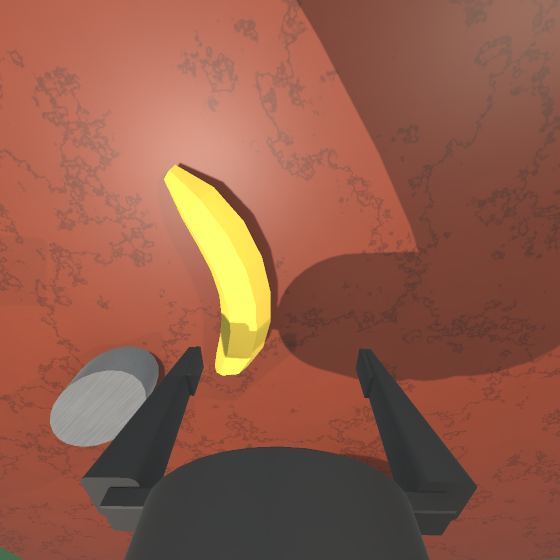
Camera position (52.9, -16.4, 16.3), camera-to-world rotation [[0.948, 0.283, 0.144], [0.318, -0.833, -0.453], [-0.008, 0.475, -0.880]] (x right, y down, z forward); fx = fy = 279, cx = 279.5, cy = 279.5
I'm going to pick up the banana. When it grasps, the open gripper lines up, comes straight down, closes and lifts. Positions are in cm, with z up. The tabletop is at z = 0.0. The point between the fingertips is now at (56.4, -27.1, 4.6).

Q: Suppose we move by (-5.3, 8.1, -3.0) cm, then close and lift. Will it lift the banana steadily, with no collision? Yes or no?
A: No

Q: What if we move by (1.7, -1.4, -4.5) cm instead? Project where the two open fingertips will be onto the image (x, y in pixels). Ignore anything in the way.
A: (237, 332) and (355, 333)

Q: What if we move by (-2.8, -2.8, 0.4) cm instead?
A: (143, 383) and (293, 385)

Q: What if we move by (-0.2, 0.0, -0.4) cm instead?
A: (200, 349) and (351, 351)

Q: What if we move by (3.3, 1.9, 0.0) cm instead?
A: (268, 347) and (426, 349)

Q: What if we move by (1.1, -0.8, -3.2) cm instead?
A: (227, 334) and (355, 336)

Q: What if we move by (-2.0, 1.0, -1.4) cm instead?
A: (178, 318) and (328, 320)
